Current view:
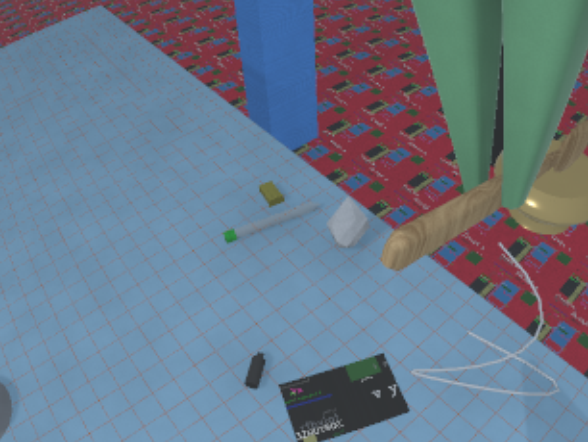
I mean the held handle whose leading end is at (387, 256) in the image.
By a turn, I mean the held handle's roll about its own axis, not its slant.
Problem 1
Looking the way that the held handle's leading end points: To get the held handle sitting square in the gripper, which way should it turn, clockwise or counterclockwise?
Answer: clockwise

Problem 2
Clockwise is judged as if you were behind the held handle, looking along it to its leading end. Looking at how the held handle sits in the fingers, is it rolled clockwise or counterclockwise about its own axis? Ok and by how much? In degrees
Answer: 18° counterclockwise

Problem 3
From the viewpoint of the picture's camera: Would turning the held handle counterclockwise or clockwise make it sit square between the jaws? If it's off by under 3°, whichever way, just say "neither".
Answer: counterclockwise

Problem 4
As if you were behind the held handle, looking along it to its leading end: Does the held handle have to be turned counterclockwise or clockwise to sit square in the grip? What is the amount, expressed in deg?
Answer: 18° clockwise
